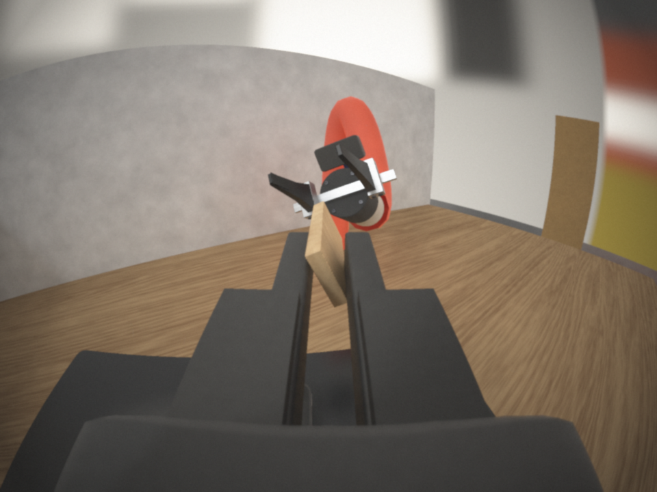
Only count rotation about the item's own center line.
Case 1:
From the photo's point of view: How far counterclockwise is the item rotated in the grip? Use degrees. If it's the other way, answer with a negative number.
+25

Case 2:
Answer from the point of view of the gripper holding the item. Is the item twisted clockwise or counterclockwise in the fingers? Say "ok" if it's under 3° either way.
Counterclockwise

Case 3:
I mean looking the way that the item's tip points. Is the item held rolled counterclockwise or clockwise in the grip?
Counterclockwise
